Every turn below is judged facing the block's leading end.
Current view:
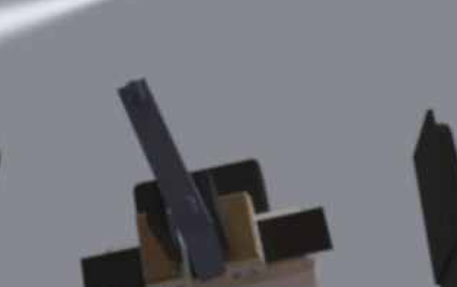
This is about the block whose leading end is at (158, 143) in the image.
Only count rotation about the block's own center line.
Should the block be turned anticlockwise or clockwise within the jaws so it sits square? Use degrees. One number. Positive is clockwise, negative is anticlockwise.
13
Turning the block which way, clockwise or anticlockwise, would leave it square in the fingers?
Clockwise
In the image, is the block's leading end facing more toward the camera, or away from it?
Toward
